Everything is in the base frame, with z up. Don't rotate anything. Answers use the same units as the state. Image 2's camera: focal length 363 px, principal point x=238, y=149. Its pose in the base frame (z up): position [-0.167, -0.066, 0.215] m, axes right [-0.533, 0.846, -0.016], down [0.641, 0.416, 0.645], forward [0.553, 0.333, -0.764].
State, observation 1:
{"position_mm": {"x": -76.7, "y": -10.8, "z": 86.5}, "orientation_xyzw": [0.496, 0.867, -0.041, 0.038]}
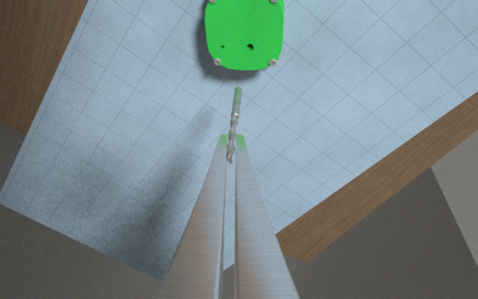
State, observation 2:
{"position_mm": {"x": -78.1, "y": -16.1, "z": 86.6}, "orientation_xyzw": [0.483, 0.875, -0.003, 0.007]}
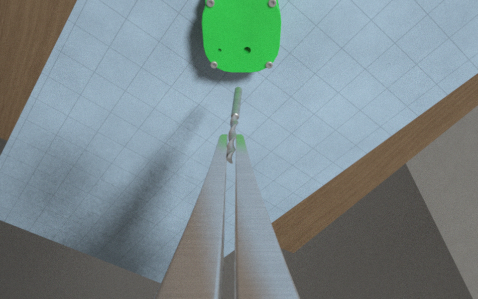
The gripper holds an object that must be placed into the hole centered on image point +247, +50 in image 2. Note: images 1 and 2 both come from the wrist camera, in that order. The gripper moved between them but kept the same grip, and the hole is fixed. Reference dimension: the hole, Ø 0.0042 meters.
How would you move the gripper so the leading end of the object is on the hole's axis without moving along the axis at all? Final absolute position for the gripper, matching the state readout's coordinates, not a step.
{"x": -88.8, "y": -17.5, "z": 86.6}
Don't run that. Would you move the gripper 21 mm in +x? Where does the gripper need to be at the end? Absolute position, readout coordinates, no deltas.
{"x": -57.1, "y": -16.1, "z": 86.6}
